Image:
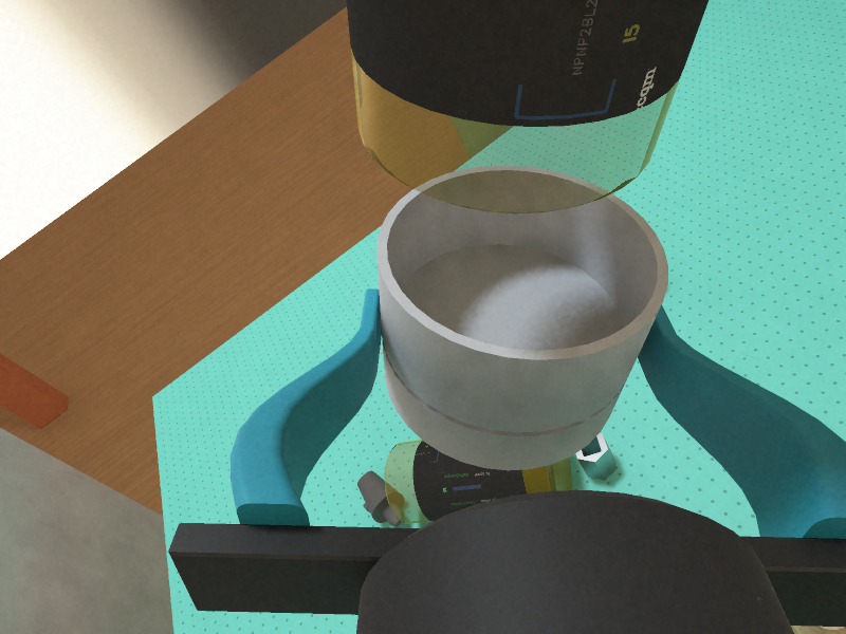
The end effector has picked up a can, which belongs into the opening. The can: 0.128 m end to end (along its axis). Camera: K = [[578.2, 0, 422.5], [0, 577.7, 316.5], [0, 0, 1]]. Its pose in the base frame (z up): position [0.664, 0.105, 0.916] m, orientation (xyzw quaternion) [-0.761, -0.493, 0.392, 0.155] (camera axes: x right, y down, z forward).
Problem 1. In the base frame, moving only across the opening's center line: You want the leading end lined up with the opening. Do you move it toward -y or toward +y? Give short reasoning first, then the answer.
Move to the right ≈ 7.9 mm, along [0.39, 0.80, -0.45]
Move further from the camera ≈ -4.9 mm, along [-0.91, 0.41, -0.06]
y: 7.9 × 0.8 + -4.9 × 0.41 = 4.3 mm
=> +y

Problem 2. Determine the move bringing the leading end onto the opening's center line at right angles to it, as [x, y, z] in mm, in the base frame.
[7.5, 4.4, -3.3]

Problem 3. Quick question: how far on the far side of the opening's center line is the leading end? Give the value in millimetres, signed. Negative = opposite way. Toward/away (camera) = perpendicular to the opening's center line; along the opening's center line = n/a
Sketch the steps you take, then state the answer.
Leading end at [503, 125], opening at [520, 246]
Gap along the axis ≈ 28.8 mm
Pushed straight in, it lands at [490, 229]
Its miss has a component of 12.6 px further from the camera
Scale that way ≈ 2.59 px/mm
Offset = 12.6 / 2.59 = 4.9 mm
=> +4.9

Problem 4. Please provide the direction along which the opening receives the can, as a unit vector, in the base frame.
[-0.14, -0.43, -0.89]

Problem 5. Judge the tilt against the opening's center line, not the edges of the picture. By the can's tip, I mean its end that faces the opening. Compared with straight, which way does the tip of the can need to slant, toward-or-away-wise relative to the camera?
Toward the camera

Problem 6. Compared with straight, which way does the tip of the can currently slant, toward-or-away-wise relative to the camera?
Away from the camera

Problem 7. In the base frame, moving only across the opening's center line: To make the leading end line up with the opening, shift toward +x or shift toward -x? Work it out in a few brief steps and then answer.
Move to the right ≈ 7.9 mm, along [0.39, 0.80, -0.45]
Move further from the camera ≈ -4.9 mm, along [-0.91, 0.41, -0.06]
x: 7.9 × 0.39 + -4.9 × -0.91 = 7.5 mm
=> +x

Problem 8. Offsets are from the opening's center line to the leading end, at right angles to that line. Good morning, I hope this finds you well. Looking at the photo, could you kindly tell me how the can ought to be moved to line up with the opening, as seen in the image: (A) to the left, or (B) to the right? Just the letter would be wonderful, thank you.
B
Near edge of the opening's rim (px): [507, 347]
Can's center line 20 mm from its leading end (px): [515, 30]
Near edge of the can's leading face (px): [487, 211]
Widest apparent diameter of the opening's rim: 272 px
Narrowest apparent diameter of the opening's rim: 177 px
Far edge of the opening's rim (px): [529, 171]
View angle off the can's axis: 58°
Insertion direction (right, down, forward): [-0.01, 0.67, 0.74]
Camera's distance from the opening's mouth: 14.5 cm
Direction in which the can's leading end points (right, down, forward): [-0.01, 0.64, 0.77]
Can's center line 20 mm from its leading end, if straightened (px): [515, 28]
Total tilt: 2°
